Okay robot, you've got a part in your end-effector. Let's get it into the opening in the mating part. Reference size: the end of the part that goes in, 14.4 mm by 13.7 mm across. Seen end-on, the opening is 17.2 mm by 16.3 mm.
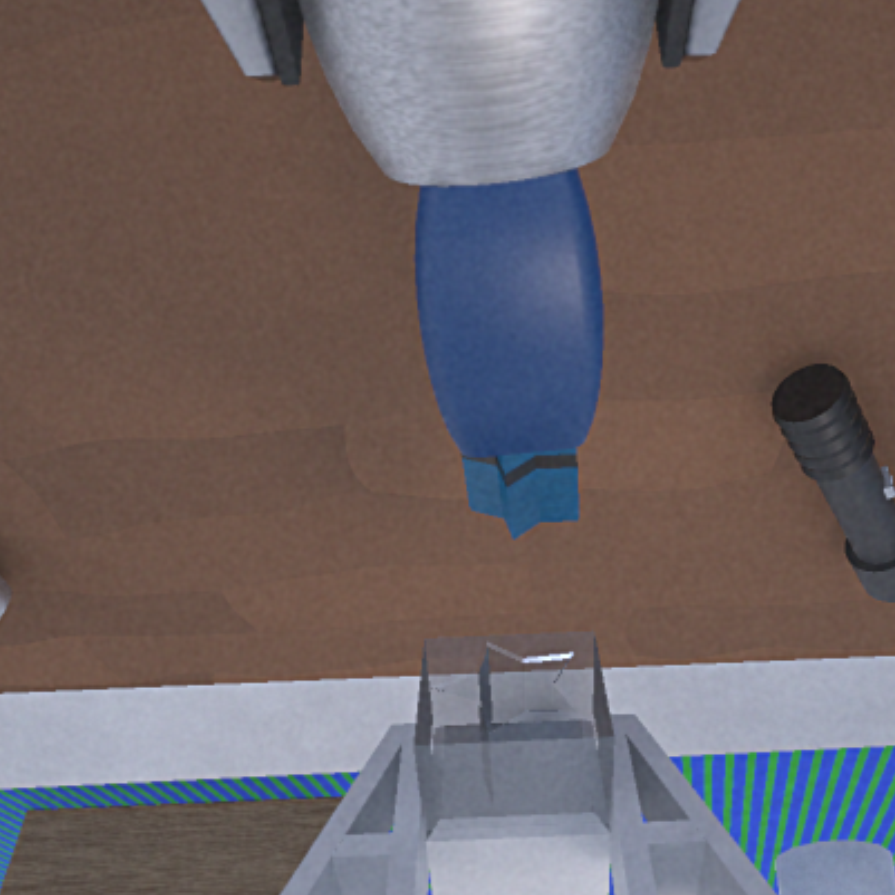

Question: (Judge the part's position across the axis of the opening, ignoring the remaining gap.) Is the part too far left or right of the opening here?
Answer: right
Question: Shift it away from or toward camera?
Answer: Toward
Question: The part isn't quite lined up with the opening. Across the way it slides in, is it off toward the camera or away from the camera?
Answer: away
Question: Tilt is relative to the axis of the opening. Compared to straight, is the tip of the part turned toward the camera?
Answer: No
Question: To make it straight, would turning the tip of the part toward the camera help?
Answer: Yes
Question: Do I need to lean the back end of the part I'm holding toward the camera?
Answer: No.
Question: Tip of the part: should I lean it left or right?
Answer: Left.
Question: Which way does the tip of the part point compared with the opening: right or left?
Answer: Right
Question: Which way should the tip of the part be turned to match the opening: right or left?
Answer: Left
